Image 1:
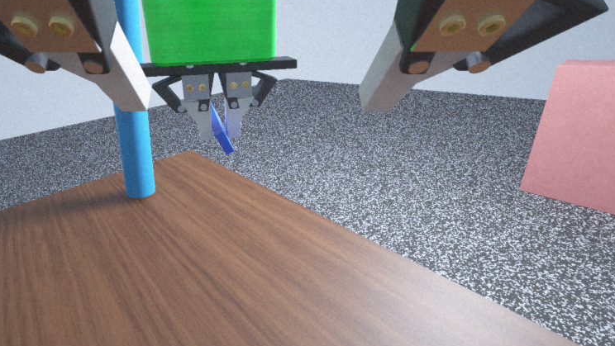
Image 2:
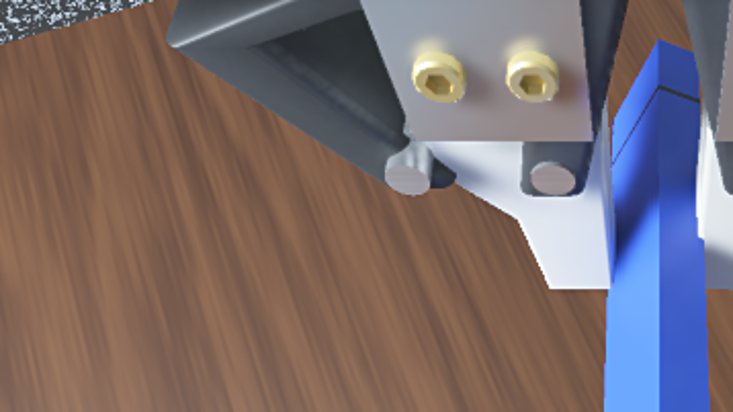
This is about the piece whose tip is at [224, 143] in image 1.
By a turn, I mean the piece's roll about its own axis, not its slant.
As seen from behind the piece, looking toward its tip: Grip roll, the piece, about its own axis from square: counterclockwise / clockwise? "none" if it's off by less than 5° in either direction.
clockwise

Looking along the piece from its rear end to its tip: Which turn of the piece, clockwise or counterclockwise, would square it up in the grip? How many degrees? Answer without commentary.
counterclockwise, 25°
